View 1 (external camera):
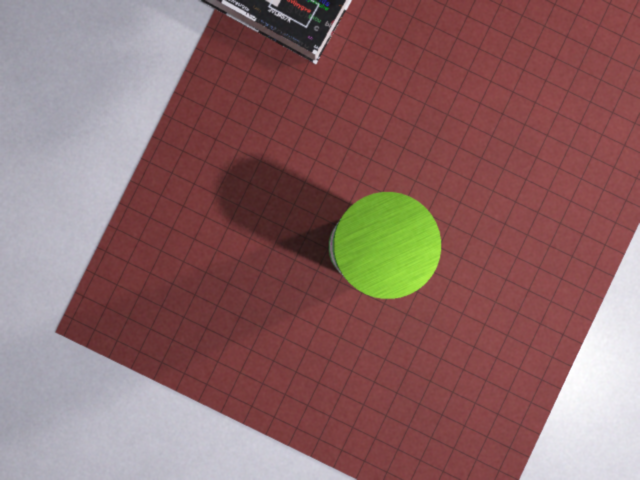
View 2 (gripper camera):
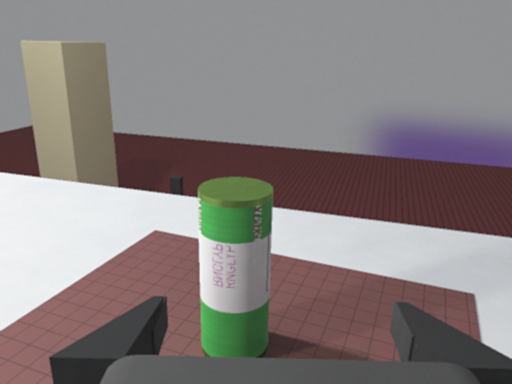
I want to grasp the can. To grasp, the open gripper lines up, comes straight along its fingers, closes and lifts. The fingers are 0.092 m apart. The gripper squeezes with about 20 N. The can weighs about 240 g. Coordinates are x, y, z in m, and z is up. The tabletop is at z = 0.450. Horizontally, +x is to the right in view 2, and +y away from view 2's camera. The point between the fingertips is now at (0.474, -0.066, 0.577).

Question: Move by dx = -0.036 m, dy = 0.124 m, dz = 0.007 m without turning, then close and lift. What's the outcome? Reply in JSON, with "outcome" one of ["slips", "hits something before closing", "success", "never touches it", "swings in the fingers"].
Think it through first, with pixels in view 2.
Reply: Open fingertips: (149, 192) and (285, 196)
Their height above the table: 0.134 m
Way in: clear.
The fingers overlap it by 0.011 m from their tips.
They meet a corner or a slope.
That's too steep for friction to hold.
Answer: {"outcome": "slips"}

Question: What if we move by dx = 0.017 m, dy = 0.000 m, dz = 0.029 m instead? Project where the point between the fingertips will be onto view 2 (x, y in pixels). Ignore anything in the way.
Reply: (325, 250)

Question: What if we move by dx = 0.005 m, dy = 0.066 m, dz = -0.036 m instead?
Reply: (279, 299)
